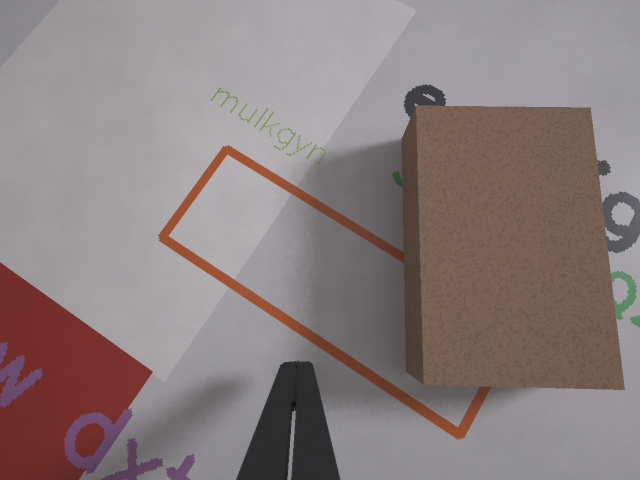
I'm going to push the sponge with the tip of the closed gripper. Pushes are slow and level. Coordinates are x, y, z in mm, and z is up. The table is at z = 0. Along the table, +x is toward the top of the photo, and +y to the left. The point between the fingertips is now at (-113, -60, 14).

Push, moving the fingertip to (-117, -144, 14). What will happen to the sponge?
It slides, and turns counterclockwise by about 40° (seen from above).

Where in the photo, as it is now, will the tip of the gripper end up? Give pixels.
(555, 376)
